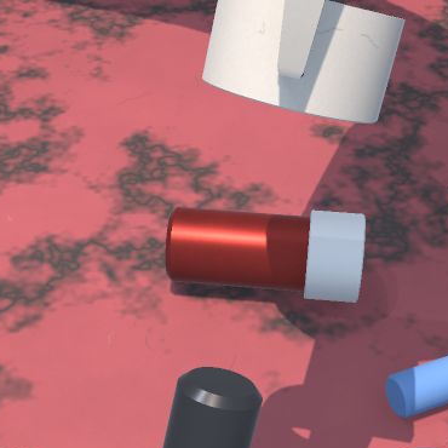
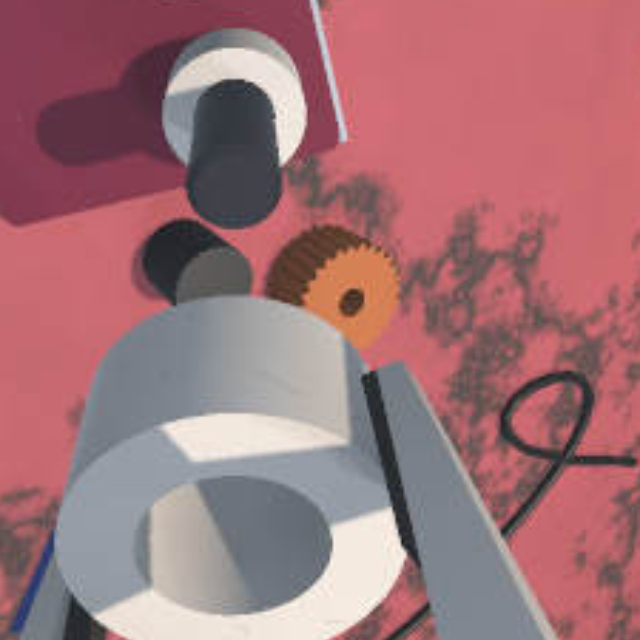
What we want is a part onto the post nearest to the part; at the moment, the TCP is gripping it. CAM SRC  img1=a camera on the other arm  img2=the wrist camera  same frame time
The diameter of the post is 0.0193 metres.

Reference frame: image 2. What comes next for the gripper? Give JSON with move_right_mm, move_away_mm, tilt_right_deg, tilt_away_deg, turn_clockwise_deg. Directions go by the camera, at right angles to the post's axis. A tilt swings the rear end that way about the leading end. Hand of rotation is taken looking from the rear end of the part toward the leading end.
{"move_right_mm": 0.0, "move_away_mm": 0.0, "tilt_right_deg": 0, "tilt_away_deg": 0, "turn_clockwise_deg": 0}
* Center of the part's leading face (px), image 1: (289, 99)
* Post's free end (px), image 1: (222, 381)
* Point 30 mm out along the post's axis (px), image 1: (253, 252)
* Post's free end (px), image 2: (234, 191)
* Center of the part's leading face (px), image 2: (232, 414)
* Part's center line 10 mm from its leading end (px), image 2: (233, 478)
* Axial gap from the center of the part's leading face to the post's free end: 61.4 mm
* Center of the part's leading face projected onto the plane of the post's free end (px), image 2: (234, 191)
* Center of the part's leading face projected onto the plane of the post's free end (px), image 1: (222, 381)
